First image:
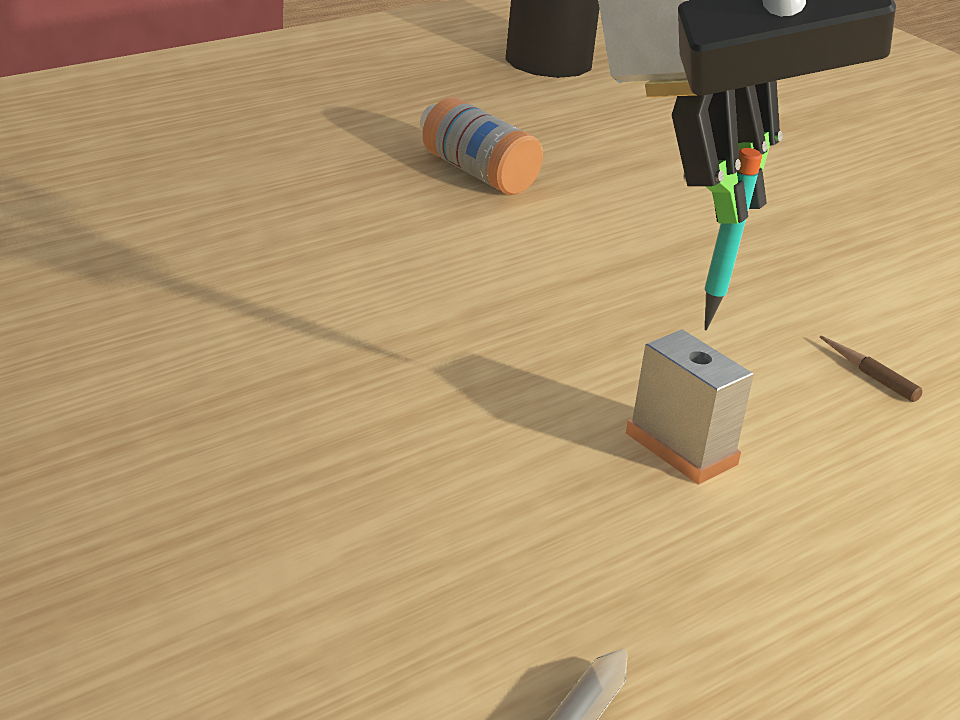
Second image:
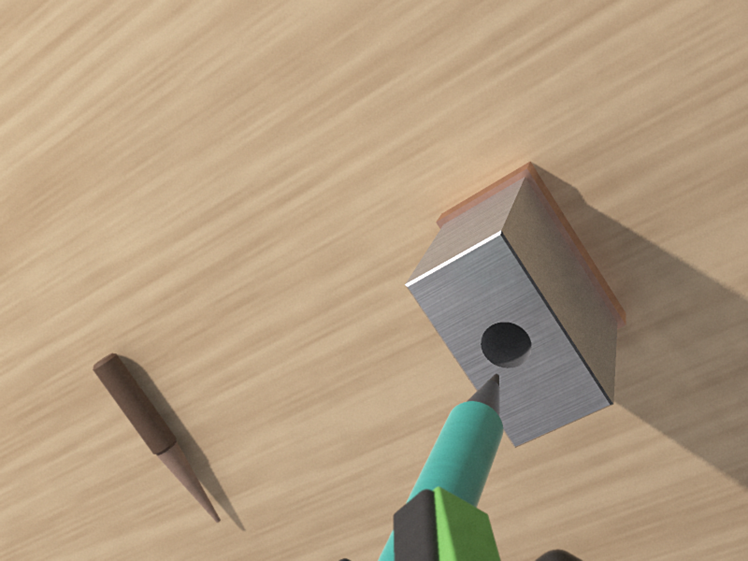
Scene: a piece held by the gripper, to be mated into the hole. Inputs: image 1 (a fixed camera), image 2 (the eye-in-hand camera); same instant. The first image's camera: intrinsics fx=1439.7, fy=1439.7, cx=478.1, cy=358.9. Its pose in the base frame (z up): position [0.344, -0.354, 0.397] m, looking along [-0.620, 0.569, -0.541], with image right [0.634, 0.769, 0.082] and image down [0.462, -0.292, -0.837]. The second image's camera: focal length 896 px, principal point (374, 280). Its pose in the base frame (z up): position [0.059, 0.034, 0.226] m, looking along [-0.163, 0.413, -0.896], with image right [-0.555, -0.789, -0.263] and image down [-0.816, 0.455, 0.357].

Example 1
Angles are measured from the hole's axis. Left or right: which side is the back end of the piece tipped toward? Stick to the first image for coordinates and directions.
Right
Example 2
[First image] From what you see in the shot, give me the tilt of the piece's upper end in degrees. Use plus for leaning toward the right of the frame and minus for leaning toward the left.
3°
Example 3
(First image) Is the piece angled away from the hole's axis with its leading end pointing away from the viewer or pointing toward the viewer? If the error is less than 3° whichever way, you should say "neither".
neither
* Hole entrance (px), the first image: (700, 357)
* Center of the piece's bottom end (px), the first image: (705, 330)
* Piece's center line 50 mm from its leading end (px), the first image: (730, 232)
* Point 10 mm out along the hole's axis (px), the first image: (703, 339)
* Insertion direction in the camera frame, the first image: [-0.08, 0.84, 0.54]
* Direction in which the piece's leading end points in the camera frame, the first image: [-0.13, 0.83, 0.55]
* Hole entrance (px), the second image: (506, 345)
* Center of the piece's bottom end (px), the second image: (496, 375)
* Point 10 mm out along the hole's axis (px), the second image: (499, 365)
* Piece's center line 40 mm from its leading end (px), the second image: (450, 485)
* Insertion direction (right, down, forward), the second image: [0.26, -0.36, 0.90]
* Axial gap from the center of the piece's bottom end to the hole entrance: 15.2 mm
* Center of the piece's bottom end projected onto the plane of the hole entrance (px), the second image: (506, 343)
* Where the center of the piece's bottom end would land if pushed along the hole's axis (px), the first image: (700, 358)
